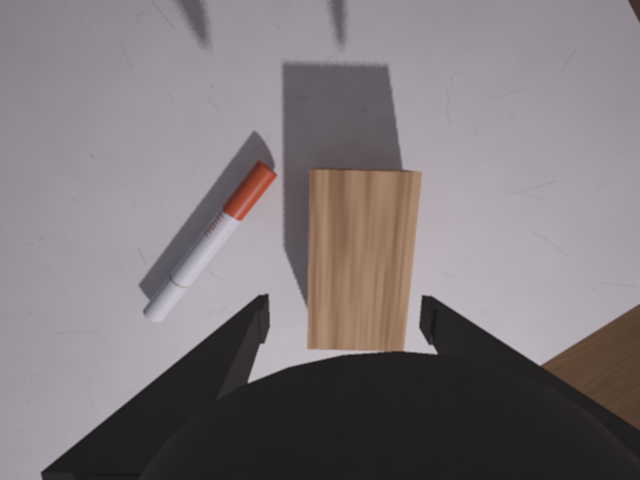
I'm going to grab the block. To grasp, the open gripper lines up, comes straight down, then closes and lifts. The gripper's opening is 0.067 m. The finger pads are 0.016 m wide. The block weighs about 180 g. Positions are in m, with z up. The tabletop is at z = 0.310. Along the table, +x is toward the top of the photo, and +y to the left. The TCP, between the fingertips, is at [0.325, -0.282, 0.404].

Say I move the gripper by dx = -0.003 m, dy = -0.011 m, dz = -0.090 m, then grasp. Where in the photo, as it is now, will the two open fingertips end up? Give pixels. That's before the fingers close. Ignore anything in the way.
[305, 256] and [397, 256]

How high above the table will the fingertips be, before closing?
0.004 m

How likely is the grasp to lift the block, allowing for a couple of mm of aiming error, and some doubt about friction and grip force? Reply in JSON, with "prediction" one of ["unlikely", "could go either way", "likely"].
{"prediction": "could go either way"}

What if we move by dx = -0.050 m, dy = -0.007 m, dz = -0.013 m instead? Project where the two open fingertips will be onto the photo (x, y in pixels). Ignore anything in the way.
[291, 385] and [418, 386]

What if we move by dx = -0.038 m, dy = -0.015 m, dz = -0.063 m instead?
[309, 318] and [410, 319]
